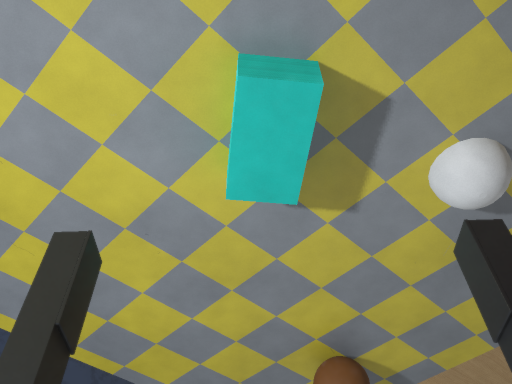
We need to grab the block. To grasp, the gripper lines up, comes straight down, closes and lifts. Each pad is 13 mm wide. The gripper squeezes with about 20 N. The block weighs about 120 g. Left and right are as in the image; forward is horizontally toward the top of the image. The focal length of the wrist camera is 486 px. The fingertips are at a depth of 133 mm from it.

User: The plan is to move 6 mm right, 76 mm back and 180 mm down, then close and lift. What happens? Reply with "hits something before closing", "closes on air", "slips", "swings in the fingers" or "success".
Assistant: success
